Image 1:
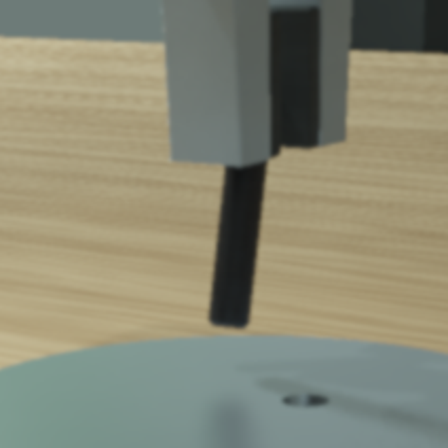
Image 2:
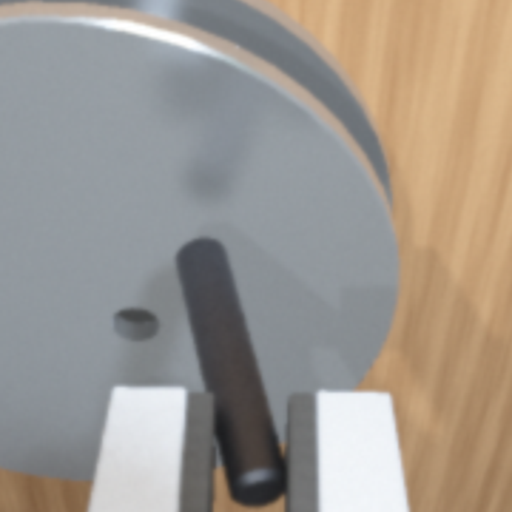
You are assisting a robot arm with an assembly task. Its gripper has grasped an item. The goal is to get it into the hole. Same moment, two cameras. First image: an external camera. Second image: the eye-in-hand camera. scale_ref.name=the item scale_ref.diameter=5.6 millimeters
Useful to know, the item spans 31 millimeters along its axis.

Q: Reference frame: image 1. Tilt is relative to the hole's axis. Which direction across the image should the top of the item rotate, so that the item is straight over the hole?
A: Left
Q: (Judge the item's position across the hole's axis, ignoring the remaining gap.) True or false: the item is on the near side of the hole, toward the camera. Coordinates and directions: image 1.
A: False
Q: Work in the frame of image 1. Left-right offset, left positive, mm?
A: 10 mm
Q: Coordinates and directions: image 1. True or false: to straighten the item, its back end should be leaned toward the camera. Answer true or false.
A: true
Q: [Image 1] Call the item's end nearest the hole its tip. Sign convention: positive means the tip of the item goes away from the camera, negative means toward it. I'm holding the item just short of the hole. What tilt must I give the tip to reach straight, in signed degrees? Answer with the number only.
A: 11
